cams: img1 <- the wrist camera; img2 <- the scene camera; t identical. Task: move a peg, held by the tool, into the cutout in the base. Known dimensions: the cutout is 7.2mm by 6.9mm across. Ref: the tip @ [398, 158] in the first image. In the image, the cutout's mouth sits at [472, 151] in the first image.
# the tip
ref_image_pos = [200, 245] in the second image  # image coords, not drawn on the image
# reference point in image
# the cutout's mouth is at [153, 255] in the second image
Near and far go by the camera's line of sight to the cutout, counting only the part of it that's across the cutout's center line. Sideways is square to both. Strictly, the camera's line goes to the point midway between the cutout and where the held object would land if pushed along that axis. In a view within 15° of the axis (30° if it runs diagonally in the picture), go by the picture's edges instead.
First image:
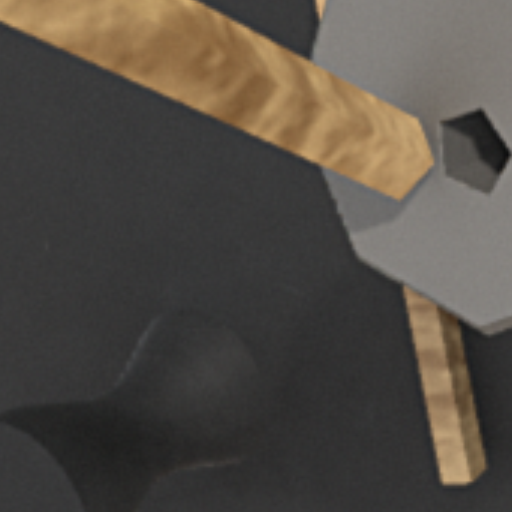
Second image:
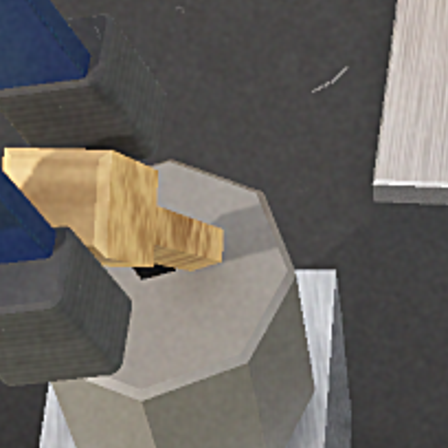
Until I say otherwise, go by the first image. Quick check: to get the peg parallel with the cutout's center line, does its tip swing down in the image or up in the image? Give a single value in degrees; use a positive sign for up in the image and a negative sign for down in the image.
25

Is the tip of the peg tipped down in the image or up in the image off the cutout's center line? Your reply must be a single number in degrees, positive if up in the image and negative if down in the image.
-25

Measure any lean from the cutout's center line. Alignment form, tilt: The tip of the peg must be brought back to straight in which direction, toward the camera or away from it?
The tip must be brought back 13° toward the camera.

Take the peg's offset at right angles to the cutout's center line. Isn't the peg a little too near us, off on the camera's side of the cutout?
No

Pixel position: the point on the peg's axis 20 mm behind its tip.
[257, 90]

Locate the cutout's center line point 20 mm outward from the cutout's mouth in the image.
[324, 215]

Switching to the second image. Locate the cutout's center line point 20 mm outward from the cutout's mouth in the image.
[131, 173]

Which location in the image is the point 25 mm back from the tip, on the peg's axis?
[163, 234]

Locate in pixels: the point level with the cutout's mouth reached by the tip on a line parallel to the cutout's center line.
[202, 252]

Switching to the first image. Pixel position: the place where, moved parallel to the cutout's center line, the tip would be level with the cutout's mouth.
[410, 153]

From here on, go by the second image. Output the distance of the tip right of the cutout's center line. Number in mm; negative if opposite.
6

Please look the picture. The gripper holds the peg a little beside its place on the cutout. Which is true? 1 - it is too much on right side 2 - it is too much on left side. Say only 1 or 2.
1

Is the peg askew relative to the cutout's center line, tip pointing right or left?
Right

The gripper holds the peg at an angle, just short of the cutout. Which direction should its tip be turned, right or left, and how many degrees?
Left, 10 degrees
